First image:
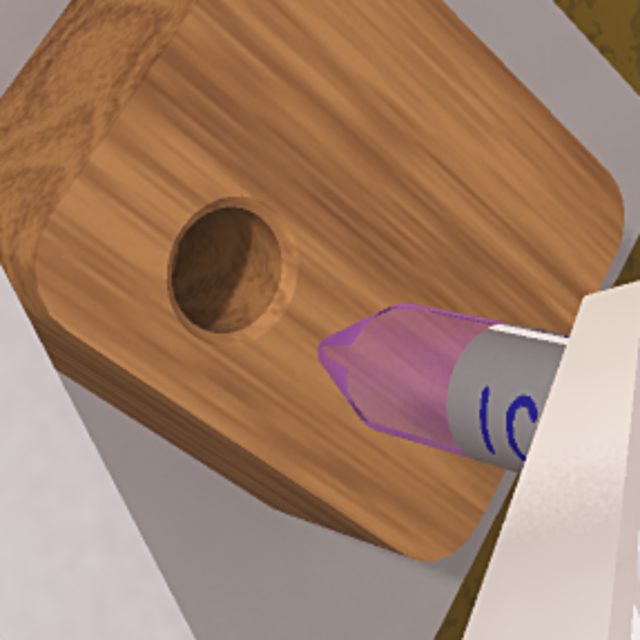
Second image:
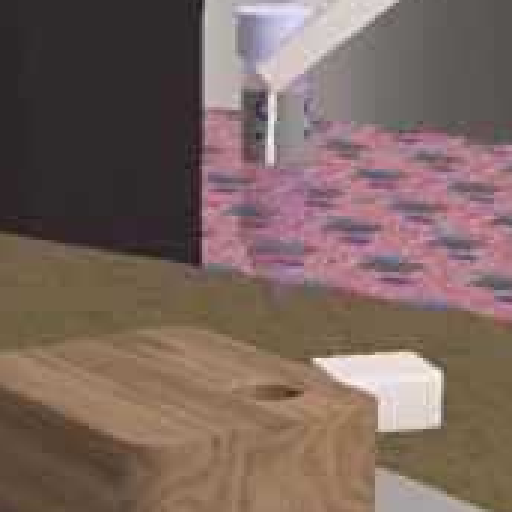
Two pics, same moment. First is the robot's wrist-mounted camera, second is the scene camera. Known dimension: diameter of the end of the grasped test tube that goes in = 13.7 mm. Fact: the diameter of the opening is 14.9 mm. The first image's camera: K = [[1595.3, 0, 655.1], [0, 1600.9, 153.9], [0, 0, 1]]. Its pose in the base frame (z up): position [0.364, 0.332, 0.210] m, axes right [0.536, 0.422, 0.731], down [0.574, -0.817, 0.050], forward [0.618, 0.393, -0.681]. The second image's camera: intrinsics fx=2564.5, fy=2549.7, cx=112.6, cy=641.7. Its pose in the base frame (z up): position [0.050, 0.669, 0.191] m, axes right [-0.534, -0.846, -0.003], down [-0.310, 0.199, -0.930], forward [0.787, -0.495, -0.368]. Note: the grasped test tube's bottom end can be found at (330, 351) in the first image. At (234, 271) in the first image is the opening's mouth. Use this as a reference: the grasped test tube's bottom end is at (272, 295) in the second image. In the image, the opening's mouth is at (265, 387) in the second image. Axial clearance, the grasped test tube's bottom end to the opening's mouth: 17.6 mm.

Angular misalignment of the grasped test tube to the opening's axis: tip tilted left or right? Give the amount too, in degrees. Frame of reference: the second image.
Right, 0.2°
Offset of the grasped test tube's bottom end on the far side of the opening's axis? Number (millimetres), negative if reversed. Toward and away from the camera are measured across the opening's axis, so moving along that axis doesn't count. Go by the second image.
7.1
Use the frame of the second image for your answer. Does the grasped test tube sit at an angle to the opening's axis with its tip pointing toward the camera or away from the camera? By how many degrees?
Toward, 0.9°
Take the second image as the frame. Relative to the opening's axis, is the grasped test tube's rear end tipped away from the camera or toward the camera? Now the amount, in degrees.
Away, 0.9°
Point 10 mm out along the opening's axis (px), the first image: (283, 280)
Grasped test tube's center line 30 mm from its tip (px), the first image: (513, 396)
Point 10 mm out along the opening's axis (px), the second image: (266, 340)
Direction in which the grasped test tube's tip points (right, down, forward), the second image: [0.00, 0.94, 0.35]
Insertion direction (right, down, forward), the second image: [0.00, 0.93, 0.37]
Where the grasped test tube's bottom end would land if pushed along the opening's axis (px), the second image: (271, 378)
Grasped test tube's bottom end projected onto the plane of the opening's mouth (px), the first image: (241, 331)
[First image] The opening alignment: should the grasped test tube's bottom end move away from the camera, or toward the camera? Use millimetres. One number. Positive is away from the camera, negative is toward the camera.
-2.8
